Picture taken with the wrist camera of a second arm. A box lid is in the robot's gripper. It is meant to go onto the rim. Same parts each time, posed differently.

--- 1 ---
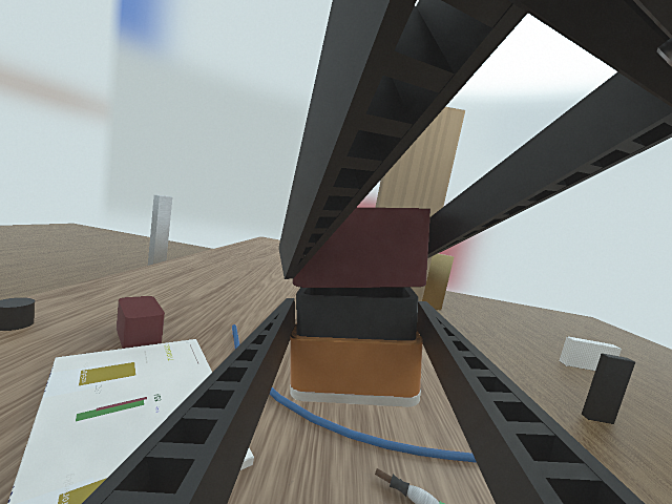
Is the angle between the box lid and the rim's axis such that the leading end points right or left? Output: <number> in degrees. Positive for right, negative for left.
0.0

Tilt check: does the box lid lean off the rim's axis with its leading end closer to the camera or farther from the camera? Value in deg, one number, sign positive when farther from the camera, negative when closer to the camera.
0.0

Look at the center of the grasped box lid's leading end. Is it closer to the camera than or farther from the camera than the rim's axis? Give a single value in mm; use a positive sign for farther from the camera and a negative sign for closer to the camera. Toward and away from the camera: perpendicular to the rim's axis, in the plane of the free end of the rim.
+0.2

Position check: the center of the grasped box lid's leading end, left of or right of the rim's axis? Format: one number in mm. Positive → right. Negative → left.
+0.2

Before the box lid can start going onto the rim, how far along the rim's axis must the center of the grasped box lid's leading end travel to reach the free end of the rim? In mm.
5.2 mm

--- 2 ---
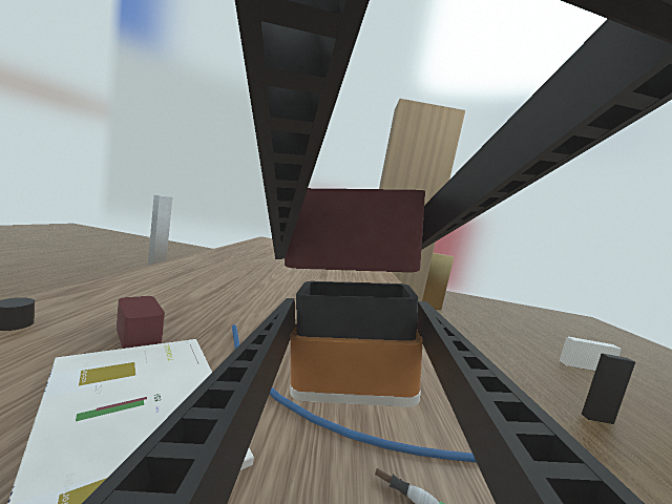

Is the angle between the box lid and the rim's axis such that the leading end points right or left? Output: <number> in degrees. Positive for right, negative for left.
-0.4

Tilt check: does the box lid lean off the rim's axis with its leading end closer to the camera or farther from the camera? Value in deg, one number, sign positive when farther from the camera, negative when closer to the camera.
+1.3

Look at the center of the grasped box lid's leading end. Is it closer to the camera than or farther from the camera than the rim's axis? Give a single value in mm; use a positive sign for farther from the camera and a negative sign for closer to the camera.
0.0

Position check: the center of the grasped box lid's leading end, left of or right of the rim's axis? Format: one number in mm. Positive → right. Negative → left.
-2.6

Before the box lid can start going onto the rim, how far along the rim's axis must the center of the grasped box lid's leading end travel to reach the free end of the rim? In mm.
13.0 mm
